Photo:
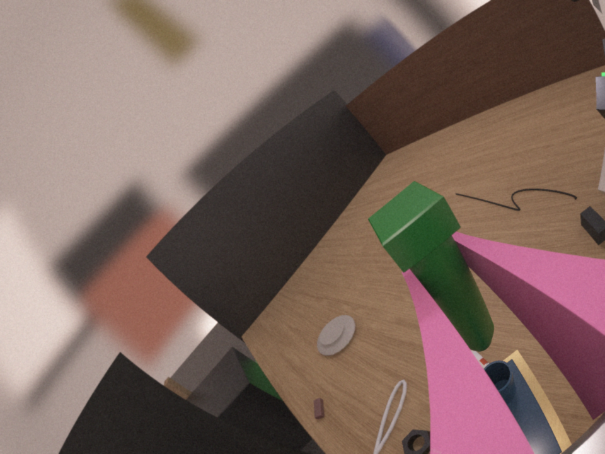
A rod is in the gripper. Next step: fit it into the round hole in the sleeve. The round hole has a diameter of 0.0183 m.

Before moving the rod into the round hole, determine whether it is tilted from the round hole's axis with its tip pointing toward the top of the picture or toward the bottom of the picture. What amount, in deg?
down, 1°
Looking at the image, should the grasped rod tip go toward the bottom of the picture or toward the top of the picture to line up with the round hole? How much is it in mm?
down, 8 mm
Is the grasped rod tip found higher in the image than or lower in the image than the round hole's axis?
higher
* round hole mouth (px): (495, 376)
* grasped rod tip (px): (481, 341)
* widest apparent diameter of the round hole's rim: 32 px
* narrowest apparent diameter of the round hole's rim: 25 px
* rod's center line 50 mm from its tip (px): (450, 283)
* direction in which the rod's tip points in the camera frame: [0.67, 0.70, 0.22]
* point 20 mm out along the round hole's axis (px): (490, 366)
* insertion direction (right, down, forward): [0.67, 0.70, 0.24]
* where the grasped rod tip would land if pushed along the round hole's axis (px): (492, 365)
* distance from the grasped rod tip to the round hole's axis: 8 mm
